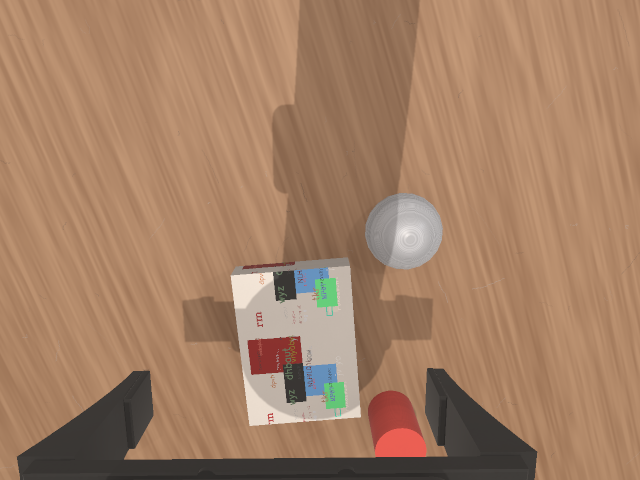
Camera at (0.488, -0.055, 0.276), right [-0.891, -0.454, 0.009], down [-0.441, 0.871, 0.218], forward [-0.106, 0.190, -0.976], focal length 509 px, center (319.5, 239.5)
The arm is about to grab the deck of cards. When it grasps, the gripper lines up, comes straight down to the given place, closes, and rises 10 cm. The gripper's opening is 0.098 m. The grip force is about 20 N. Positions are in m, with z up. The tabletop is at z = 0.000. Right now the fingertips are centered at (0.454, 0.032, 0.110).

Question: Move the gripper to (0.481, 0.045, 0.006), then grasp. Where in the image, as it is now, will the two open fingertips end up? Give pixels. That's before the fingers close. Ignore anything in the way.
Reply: (156, 297) and (333, 296)

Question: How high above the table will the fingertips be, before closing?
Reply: 0.006 m

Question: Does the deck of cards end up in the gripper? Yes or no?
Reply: No

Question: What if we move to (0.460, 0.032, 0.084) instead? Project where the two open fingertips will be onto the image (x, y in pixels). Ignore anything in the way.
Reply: (158, 354) and (399, 352)

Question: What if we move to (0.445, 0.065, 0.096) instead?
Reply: (153, 451) and (398, 449)
